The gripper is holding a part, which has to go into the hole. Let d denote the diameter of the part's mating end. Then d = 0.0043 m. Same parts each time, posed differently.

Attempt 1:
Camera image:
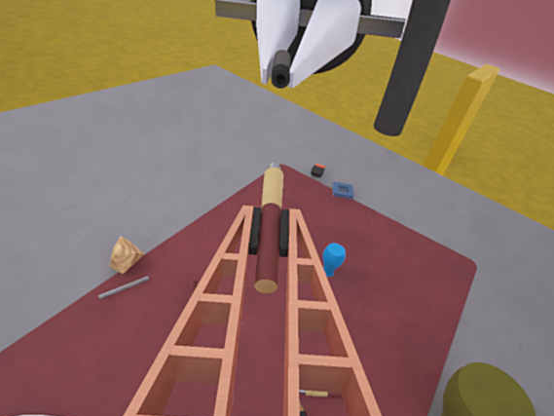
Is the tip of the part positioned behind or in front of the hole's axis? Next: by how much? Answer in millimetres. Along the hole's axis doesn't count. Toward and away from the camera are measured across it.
8.5 mm behind
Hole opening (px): (280, 79)
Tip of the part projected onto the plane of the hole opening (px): (279, 96)

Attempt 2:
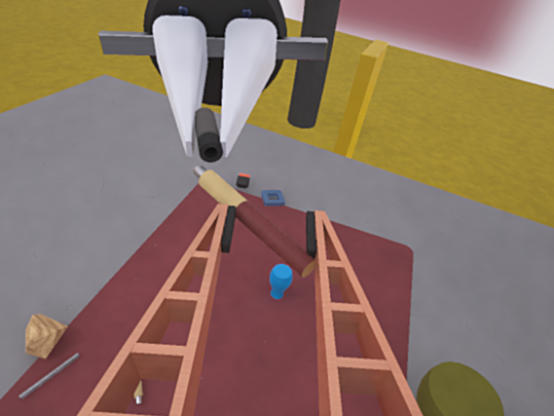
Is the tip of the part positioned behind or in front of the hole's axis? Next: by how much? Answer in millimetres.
0.3 mm in front
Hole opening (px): (211, 152)
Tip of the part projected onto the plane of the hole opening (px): (194, 154)

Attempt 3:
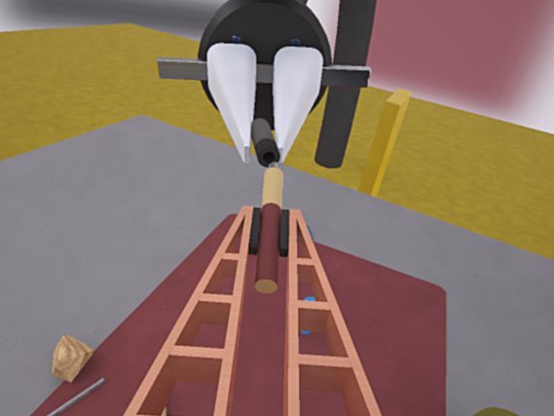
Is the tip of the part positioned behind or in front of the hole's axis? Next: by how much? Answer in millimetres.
0.3 mm behind
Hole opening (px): (268, 157)
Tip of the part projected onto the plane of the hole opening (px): (271, 157)

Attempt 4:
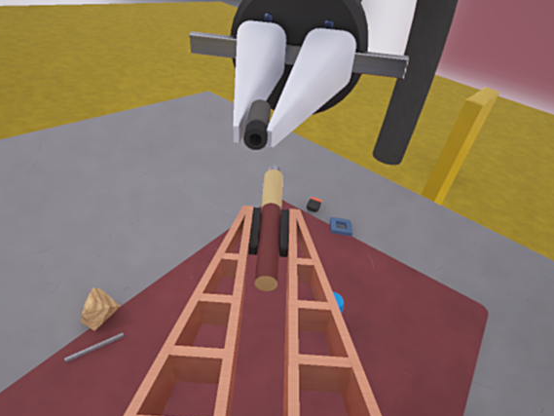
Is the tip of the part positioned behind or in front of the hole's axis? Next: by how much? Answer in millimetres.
7.6 mm behind
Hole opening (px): (255, 139)
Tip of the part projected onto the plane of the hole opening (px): (274, 159)

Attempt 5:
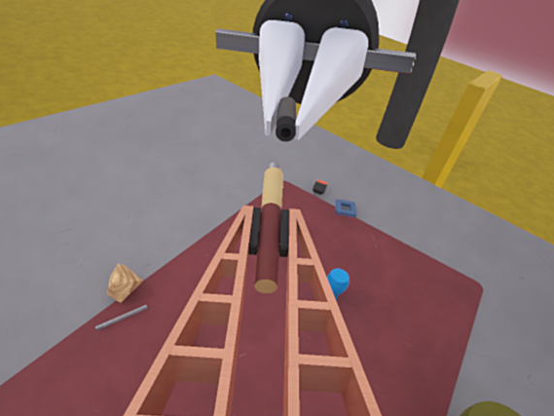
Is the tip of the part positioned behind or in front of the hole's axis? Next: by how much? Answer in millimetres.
4.1 mm in front
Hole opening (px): (285, 133)
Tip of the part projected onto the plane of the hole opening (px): (277, 124)

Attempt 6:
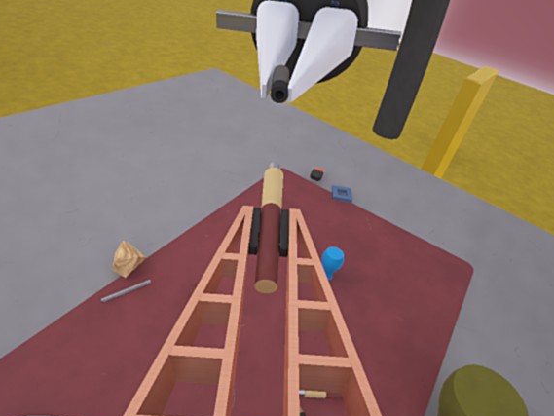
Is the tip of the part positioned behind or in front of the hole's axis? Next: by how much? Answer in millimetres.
0.0 mm
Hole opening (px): (279, 94)
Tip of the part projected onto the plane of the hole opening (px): (279, 94)

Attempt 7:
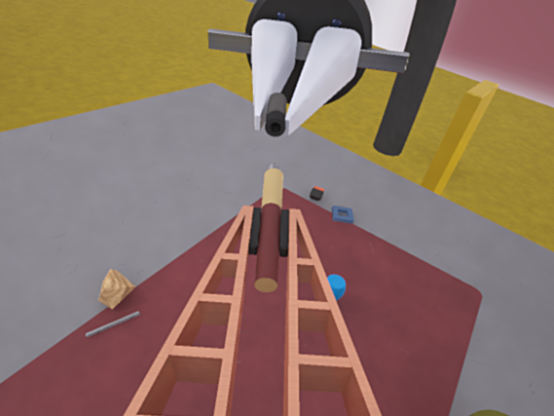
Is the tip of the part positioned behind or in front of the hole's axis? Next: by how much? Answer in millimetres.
0.8 mm behind
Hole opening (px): (275, 127)
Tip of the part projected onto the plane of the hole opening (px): (277, 129)

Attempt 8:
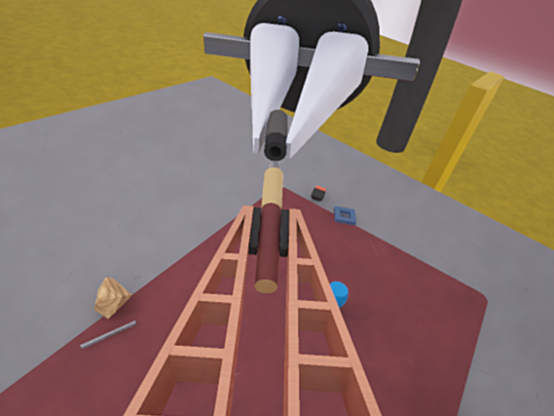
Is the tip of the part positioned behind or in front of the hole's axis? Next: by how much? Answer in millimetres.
0.2 mm in front
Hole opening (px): (275, 151)
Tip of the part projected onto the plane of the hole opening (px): (275, 151)
